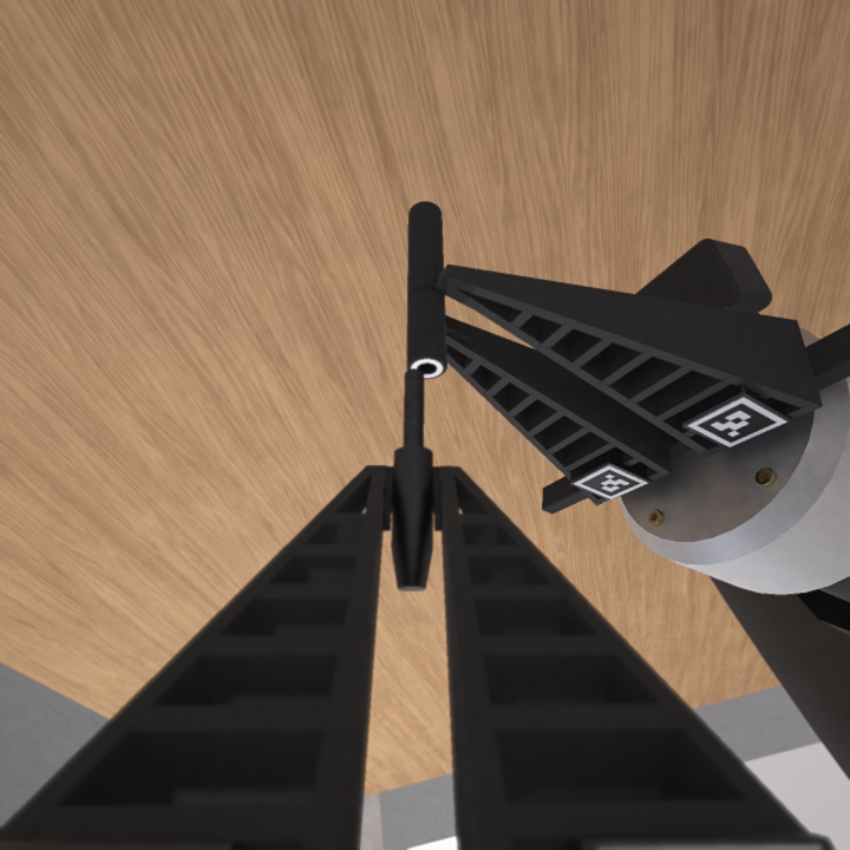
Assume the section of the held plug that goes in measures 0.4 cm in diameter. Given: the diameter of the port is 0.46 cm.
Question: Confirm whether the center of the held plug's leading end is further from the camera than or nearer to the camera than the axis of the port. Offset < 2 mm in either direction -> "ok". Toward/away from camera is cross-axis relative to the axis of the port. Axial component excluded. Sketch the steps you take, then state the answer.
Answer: Tip at [414, 372], port at [426, 368]
Gap along the axis ≈ 5.6 mm
Pushed straight in, it lands at [414, 350]
Its miss has a component of 18.5 px nearer to the camera
Scale that way ≈ 2.82 px/mm
Offset = 18.5 / 2.82 = 6.6 mm
Answer: Nearer
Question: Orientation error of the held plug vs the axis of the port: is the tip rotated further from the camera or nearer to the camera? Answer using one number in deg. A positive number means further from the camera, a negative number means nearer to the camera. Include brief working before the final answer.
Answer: Tip at [414, 372]
30 mm back along its center line: [412, 515]
If it were straight, that would be at [414, 512]
The difference has a component of 3.4 px further from the camera
At about 1.98 px/mm, that's 3.4 / 1.98 = 1.7 mm
Its rear end leans asin(1.7 / 30) = 3° that way, so its tip points nearer to the camera
Answer: -3
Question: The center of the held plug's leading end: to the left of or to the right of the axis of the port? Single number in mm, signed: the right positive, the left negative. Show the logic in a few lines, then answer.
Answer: Tip at [414, 372], port at [426, 368]
Gap along the axis ≈ 5.6 mm
Pushed straight in, it lands at [414, 350]
Its miss has a component of 12.4 px to the left
Scale that way ≈ 4.69 px/mm
Offset = 12.4 / 4.69 = 2.6 mm
Answer: -2.6
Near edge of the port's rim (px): [427, 362]
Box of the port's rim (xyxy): [416, 362, 437, 374]
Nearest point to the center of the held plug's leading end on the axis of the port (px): [427, 390]
